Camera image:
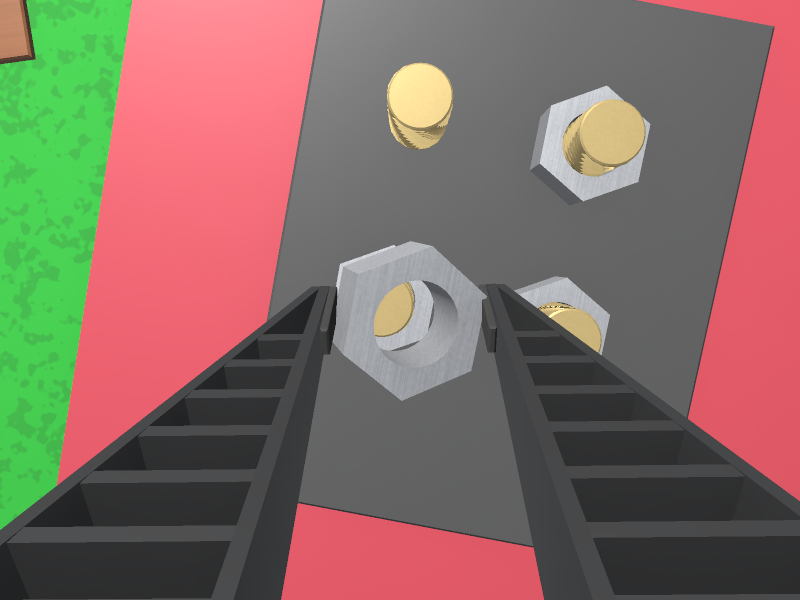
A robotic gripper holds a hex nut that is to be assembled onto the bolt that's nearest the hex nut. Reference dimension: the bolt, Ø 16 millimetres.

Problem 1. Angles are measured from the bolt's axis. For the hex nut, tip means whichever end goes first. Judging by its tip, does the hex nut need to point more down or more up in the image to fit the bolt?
down
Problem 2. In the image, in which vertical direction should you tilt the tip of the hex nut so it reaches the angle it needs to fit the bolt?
Down
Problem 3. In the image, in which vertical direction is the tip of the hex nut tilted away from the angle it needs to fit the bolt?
Up
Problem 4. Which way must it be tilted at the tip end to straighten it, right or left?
right
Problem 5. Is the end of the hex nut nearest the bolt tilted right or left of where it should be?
left
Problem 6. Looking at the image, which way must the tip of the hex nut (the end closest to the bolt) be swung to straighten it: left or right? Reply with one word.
right
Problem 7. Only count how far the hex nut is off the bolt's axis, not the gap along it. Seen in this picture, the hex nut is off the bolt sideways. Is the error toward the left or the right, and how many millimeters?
Toward the right, 4.0 mm
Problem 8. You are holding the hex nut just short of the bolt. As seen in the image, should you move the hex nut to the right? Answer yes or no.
No
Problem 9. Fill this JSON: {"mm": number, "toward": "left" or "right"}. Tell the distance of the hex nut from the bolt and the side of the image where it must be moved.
{"mm": 4.0, "toward": "left"}
